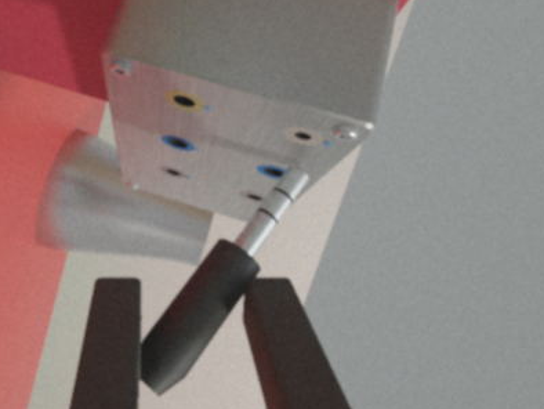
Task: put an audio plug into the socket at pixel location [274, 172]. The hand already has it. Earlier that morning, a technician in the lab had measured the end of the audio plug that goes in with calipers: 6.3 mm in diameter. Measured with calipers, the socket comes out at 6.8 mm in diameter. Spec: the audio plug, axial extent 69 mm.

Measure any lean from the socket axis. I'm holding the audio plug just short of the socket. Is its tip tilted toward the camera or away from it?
Away from the camera.
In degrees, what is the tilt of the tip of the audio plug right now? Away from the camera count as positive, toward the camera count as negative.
+8°
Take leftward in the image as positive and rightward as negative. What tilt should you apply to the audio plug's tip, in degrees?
20°
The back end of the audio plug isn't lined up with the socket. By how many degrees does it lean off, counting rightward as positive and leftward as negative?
-20°
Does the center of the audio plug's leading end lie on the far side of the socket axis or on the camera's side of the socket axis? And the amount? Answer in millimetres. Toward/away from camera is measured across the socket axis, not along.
Camera's side, 11.4 mm
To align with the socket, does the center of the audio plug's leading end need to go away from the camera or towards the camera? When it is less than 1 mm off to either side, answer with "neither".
Away
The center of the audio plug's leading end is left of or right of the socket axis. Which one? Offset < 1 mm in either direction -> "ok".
Right
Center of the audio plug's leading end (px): (299, 171)
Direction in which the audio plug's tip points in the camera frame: [0.62, -0.70, 0.34]
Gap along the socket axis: 2.2 mm
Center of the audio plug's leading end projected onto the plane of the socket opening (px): (301, 164)
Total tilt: 21°
